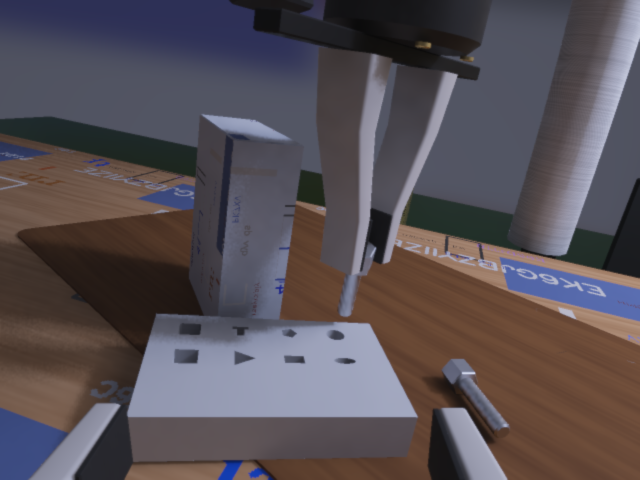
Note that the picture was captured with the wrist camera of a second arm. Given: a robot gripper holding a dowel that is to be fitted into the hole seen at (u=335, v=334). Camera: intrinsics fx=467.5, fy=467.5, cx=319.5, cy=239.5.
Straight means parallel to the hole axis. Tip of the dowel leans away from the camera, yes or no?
Yes
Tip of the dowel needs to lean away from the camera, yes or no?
No
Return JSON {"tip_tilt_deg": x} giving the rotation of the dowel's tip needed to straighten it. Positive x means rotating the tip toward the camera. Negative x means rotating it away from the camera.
{"tip_tilt_deg": 21}
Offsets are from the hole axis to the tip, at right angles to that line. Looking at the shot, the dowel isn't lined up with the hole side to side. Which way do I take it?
Left
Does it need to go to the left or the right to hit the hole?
left
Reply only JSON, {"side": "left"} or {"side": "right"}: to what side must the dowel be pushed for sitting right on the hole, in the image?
{"side": "left"}
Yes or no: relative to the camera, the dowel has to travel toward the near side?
Yes
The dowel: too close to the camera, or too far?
Too far
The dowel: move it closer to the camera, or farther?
Closer
